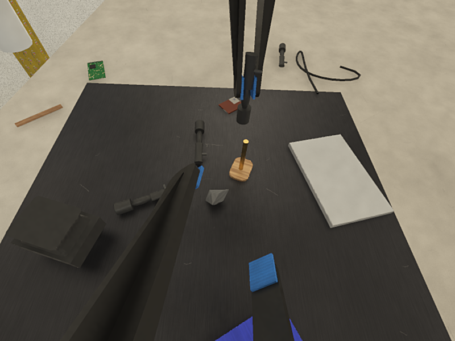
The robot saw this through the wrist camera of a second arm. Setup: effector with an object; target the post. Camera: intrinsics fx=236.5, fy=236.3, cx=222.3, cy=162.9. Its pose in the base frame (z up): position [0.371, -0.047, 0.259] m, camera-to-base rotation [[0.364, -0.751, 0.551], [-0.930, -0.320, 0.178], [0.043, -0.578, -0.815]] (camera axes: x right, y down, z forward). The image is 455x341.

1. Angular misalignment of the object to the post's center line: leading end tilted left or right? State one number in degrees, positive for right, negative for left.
1
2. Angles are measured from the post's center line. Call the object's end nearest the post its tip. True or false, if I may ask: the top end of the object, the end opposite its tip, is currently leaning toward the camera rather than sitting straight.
False
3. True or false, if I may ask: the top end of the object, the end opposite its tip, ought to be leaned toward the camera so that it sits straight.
True
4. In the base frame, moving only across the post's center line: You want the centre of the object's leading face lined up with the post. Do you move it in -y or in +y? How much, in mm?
-y, 8 mm
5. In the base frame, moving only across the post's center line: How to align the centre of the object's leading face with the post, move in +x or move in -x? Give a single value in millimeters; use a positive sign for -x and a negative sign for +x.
6
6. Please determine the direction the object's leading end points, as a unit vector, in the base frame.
[-0.04, -0.02, -1.00]
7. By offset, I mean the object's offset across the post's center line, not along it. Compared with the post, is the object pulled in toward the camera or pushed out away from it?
Pushed out
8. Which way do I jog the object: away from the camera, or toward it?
toward
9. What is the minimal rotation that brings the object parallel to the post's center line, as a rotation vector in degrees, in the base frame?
[1, -2, 0]
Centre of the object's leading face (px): (242, 120)
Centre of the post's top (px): (245, 141)
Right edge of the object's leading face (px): (249, 121)
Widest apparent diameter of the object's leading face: 13 px
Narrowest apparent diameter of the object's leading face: 9 px
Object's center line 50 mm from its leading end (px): (248, 74)
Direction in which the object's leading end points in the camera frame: [-0.04, 0.61, 0.79]
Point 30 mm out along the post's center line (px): (249, 120)
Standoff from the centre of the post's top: 22 mm
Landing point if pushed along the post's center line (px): (240, 135)
